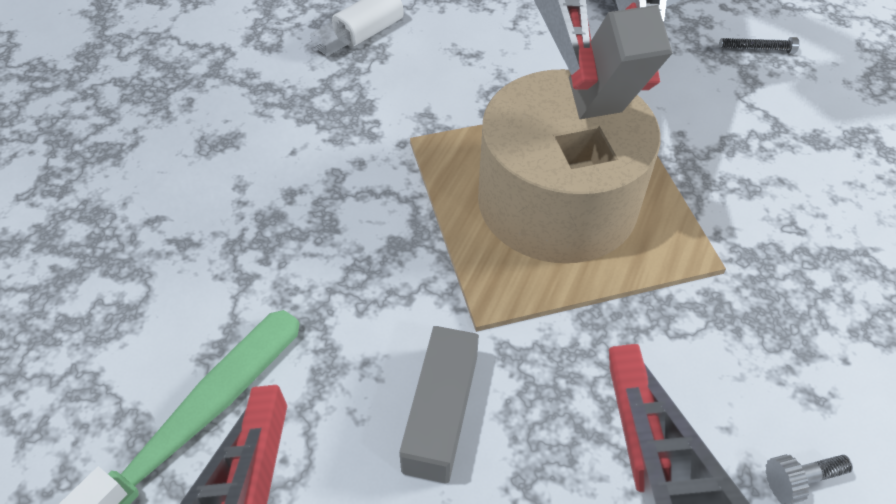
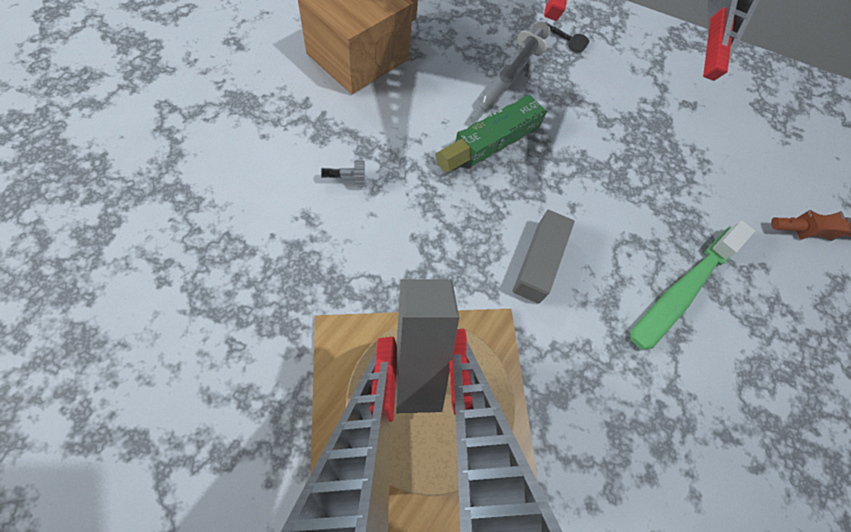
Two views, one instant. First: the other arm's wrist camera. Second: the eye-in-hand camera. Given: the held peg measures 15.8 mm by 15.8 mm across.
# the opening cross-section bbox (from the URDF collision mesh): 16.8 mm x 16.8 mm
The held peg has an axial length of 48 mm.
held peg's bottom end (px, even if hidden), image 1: x=594, y=96
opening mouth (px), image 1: x=585, y=146
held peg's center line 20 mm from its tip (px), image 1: x=612, y=71
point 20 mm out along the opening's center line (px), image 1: x=593, y=104
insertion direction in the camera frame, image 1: [-0.01, 0.61, 0.80]
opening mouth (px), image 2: x=427, y=372
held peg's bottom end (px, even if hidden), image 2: x=417, y=394
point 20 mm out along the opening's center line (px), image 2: x=433, y=360
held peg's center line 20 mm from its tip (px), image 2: x=421, y=358
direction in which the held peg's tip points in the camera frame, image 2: [-0.08, 0.77, 0.63]
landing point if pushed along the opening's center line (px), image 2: x=414, y=400
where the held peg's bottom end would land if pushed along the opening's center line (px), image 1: x=588, y=124

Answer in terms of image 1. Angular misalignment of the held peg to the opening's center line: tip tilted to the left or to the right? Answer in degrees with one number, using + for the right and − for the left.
-11.5

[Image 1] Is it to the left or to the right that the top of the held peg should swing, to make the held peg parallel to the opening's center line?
left

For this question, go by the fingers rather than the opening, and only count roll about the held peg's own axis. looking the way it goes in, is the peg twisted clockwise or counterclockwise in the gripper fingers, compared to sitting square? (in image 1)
counterclockwise

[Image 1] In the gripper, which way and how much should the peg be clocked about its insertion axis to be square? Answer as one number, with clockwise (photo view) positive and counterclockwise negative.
4.4°

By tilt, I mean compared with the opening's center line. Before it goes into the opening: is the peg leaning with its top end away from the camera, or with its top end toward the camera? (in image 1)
toward

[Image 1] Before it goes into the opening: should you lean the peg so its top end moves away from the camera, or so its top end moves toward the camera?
away

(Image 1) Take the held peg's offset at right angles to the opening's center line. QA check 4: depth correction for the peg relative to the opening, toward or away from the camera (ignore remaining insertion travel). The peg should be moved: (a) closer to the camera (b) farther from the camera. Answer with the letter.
a

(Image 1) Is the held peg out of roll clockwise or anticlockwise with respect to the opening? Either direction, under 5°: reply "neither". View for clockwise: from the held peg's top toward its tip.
neither
